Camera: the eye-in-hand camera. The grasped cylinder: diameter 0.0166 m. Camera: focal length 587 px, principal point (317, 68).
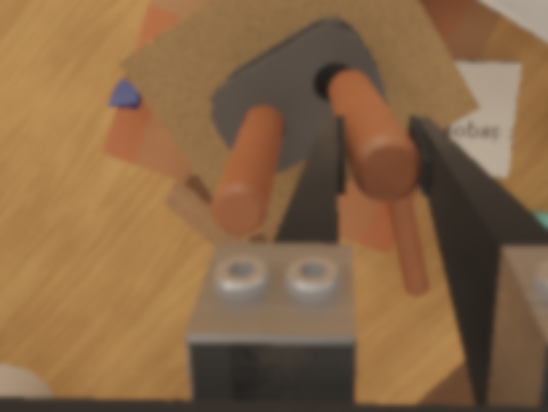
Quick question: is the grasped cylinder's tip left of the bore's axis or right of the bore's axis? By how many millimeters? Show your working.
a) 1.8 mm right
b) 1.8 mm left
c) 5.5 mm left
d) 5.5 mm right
Tip at (349, 90), bore at (335, 84)
Gap along the axis ≈ 7.9 mm
Pushed straight in, it lands at (349, 84)
Its miss has a component of 13.6 px right
Scale that way ≈ 2.49 px/mm
Offset = 13.6 / 2.49 = 5.5 mm
So: d
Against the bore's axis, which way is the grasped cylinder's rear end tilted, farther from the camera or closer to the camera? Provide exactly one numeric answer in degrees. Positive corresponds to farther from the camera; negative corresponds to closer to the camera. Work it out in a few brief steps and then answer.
If it were straight, the grasped cylinder would be seen about 16° from end-on
It's seen about 12° from end-on
Its rear end leans 16 - 12 = 4° closer to the camera, so its tip points farther from the camera
So: -4
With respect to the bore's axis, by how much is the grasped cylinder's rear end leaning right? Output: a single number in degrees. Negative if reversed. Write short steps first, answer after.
Tip at (349, 90)
50 mm back along its center line: (365, 122)
If it were straight, that would be at (356, 136)
The difference has a component of 9.8 px right
At about 3.27 px/mm, that's 9.8 / 3.27 = 3.0 mm
Its rear end leans asin(3.0 / 50) = 3° that way, so its tip points left
So: 3
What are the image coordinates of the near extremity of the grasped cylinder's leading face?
(348, 74)
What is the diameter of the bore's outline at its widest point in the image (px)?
44 px
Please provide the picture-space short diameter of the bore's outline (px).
42 px
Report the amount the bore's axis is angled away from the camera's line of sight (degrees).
16°
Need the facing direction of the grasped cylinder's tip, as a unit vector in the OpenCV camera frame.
[-0.04, -0.16, 0.99]
